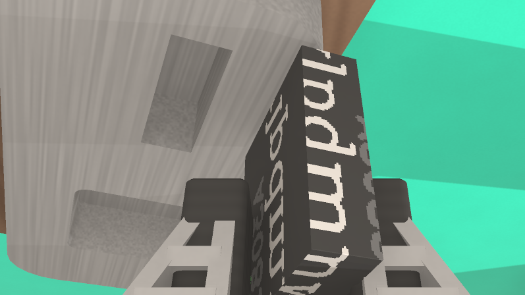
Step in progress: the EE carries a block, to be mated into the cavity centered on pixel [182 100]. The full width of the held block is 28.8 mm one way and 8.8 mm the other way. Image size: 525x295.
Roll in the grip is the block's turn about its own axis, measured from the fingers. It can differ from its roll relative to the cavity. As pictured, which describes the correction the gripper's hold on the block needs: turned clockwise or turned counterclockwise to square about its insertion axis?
It needs to be turned counterclockwise.
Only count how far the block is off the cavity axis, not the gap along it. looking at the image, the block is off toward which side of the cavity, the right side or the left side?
the right side
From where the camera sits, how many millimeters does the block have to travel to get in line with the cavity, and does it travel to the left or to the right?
19.1 mm, to the left
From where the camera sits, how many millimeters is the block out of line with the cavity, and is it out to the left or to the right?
19.1 mm, to the right
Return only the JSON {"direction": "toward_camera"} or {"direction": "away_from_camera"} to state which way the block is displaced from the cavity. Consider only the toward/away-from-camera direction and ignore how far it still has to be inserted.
{"direction": "toward_camera"}
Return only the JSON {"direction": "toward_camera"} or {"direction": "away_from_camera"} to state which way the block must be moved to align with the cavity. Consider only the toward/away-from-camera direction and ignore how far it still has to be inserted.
{"direction": "away_from_camera"}
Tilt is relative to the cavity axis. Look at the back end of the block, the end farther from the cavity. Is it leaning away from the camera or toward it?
Toward it
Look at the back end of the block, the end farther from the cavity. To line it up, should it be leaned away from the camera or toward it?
Away
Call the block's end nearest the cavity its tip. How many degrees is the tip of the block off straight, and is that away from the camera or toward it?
2°, away from the camera
